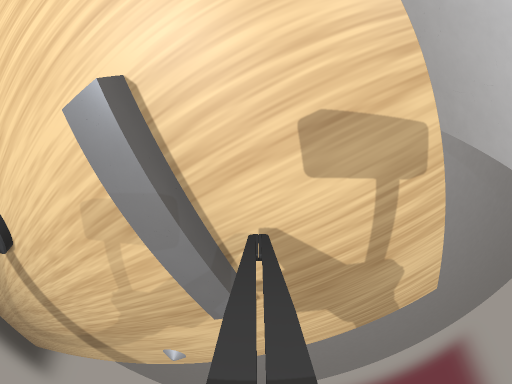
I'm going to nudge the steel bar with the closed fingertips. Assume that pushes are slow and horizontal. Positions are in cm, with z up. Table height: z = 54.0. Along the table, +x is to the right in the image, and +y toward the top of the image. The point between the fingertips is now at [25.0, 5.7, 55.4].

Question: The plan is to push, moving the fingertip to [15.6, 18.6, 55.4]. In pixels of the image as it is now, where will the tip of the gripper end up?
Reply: [91, 43]

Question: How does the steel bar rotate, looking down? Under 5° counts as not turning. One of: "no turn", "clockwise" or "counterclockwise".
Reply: no turn

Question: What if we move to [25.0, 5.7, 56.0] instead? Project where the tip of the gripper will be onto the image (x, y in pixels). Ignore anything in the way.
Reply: [258, 243]

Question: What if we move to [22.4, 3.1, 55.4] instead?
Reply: [223, 262]

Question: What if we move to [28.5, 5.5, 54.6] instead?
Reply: [308, 231]

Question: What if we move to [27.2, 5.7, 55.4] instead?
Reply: [291, 236]

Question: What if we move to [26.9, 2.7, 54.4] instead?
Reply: [283, 257]
